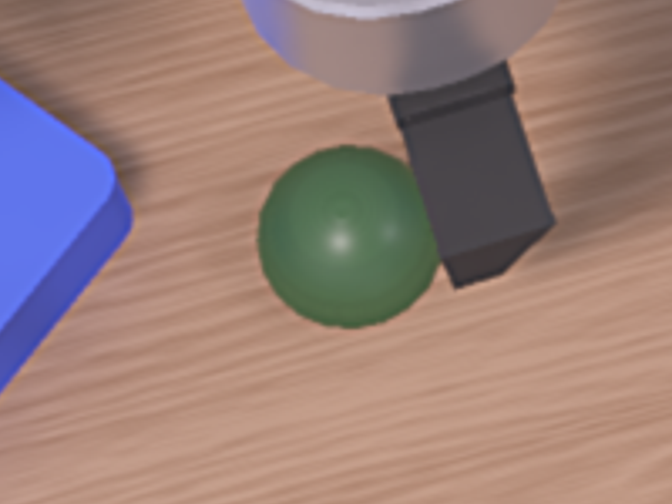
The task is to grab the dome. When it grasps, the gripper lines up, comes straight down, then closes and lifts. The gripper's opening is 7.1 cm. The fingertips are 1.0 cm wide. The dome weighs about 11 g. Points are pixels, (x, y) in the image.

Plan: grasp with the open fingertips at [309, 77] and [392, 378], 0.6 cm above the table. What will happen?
It's held firmly, and lifts cleanly.
